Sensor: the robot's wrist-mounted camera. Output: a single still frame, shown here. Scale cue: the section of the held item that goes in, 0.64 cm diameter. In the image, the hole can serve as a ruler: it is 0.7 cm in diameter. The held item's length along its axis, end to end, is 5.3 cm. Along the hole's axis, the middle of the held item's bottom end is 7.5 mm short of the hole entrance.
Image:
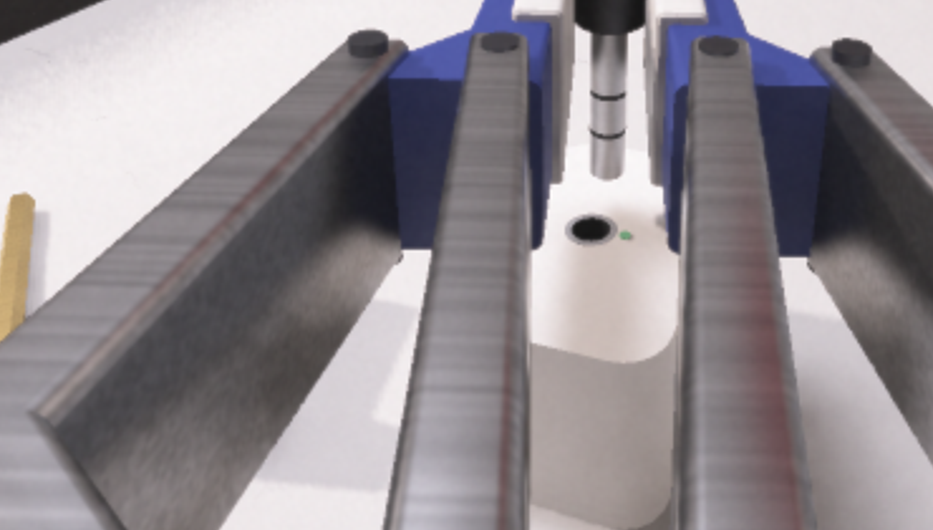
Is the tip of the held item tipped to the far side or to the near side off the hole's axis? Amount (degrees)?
Far side, 0.5 degrees
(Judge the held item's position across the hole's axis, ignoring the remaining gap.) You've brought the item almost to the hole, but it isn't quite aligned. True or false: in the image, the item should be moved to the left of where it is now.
True
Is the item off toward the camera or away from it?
away
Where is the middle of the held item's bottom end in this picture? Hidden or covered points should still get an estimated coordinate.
(606, 174)
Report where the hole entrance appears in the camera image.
(591, 229)
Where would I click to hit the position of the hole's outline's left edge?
(571, 229)
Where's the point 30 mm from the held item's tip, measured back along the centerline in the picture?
(609, 20)
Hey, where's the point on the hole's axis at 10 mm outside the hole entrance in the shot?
(590, 180)
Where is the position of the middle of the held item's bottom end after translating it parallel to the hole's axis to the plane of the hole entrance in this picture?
(607, 210)
